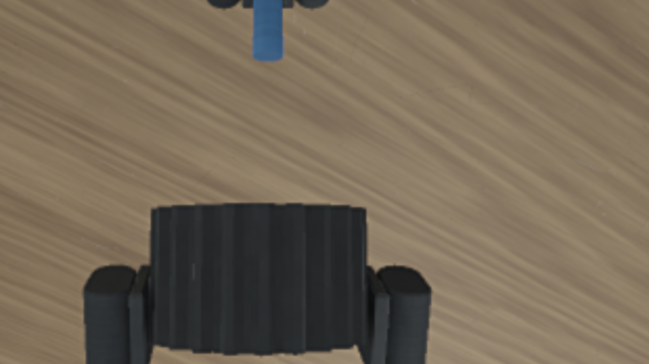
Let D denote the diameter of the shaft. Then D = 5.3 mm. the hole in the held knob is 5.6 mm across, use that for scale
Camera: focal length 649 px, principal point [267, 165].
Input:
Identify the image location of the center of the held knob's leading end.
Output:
[258, 209]
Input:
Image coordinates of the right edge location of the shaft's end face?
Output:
[283, 56]
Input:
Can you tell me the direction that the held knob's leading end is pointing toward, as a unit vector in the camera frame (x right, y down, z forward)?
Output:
[0.00, -0.99, 0.12]
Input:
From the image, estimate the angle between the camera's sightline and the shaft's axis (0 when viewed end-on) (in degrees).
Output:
70
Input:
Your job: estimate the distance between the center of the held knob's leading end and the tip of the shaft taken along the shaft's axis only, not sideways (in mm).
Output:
27.2
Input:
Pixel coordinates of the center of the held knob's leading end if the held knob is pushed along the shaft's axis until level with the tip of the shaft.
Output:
[259, 46]
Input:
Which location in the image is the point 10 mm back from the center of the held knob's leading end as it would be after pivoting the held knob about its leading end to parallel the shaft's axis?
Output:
[258, 273]
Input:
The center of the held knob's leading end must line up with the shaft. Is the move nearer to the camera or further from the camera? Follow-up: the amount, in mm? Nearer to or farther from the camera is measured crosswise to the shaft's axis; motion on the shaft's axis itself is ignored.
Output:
4.7 mm further
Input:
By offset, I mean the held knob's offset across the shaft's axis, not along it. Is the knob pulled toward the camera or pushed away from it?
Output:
pulled
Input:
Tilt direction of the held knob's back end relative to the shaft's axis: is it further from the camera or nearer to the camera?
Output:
Further
